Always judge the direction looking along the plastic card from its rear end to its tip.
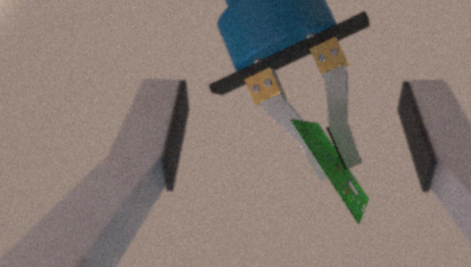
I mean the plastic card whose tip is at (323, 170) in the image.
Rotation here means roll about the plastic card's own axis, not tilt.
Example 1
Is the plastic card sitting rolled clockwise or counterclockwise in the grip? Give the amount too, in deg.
10° clockwise
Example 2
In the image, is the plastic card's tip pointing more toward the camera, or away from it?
Toward
